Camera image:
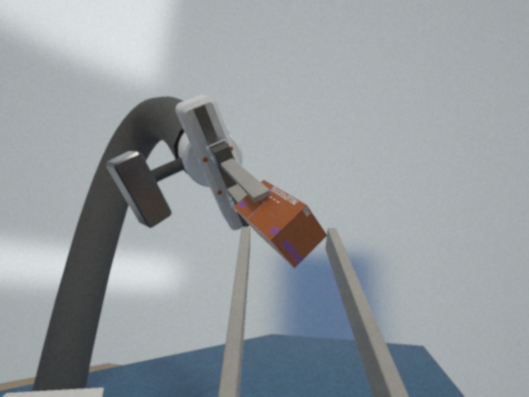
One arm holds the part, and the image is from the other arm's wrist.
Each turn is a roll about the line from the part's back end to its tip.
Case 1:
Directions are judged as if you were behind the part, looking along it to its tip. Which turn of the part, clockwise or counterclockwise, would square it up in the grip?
Counterclockwise

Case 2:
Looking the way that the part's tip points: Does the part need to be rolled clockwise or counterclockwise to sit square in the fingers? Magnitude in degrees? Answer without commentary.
Counterclockwise, 16°

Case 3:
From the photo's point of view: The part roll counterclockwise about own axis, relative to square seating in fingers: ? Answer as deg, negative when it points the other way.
16
